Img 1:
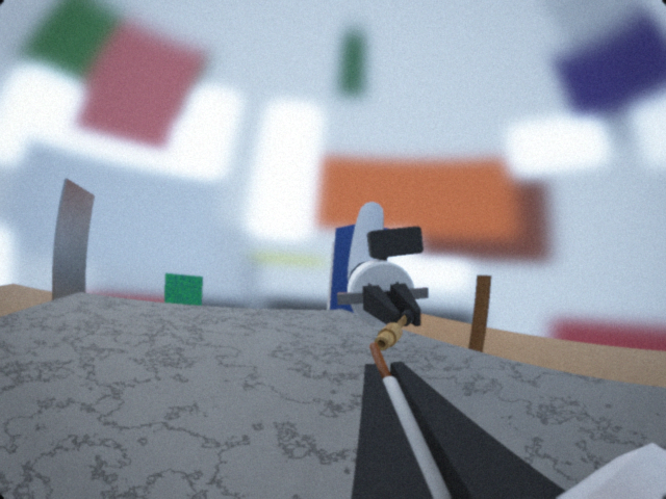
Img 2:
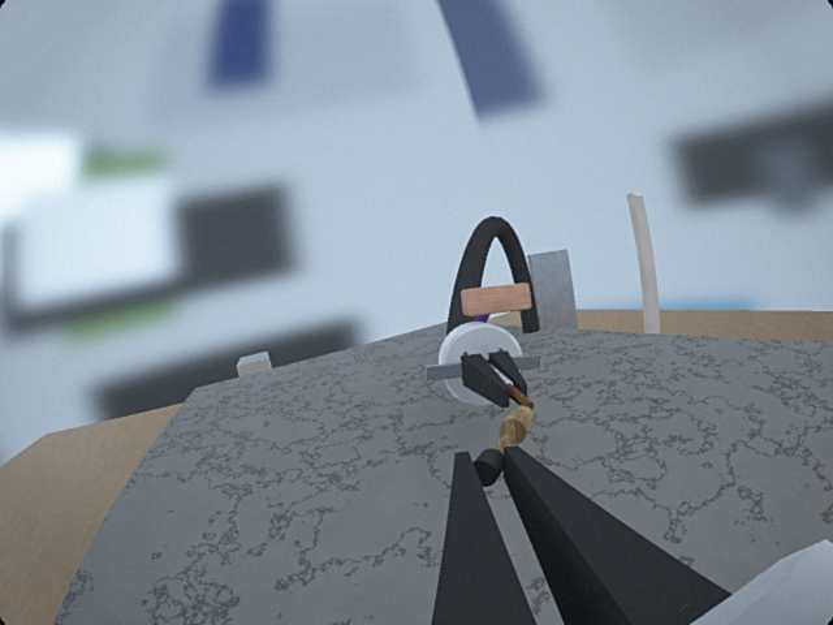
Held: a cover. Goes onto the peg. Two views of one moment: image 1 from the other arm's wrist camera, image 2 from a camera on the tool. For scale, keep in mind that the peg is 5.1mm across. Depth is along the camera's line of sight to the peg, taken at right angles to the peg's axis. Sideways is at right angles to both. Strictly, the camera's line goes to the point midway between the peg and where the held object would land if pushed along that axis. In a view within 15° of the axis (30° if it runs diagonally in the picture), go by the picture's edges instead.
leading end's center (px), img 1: [381, 343]
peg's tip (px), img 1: [373, 346]
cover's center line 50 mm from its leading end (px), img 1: [403, 320]
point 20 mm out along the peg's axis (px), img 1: [369, 334]
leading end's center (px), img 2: [524, 414]
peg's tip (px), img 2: [529, 406]
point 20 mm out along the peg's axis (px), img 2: [542, 418]
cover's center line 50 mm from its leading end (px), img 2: [494, 457]
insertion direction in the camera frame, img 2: [0.01, -0.02, 1.00]
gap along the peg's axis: 7.2 mm
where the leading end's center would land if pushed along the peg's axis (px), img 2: [520, 410]
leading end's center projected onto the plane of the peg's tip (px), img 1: [383, 348]

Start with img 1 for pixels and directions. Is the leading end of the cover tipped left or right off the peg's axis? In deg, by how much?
left, 29°

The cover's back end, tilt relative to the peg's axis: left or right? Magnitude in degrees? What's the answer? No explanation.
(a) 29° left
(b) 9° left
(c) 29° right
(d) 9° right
c

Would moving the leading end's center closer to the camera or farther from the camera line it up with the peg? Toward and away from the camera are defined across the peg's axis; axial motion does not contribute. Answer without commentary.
closer

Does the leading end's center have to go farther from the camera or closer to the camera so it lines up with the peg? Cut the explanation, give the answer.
closer

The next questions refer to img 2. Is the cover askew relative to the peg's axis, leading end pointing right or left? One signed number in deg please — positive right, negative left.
31

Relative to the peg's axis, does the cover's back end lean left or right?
left
